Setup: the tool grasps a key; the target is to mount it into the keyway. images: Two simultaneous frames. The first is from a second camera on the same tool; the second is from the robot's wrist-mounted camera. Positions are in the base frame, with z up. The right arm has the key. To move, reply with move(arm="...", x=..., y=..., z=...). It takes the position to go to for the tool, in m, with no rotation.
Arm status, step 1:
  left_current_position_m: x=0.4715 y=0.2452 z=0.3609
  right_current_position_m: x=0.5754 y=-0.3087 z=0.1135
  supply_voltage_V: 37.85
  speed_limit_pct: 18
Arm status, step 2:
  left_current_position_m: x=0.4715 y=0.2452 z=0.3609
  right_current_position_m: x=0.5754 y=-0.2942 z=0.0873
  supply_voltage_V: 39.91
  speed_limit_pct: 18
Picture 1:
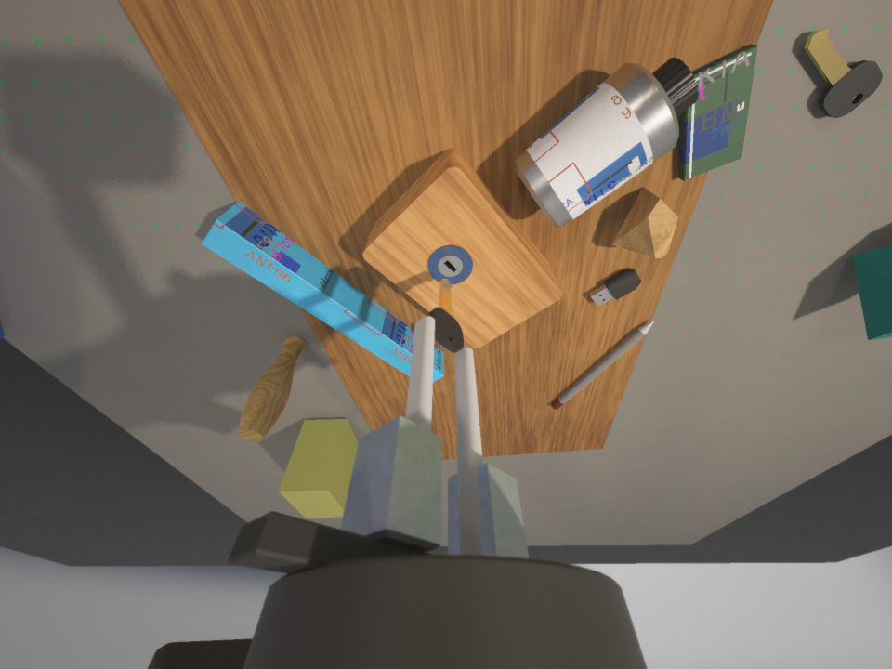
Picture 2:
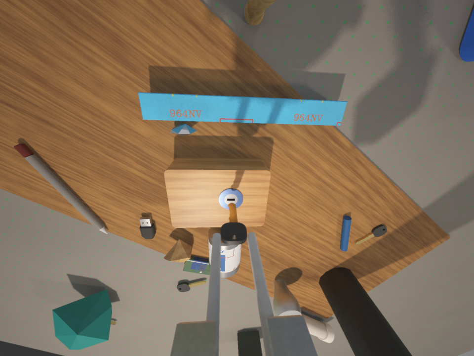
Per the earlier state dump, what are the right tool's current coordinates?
x=0.5754 y=-0.2942 z=0.0873
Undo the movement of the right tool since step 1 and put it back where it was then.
move(arm="right", x=0.5754, y=-0.3087, z=0.1135)
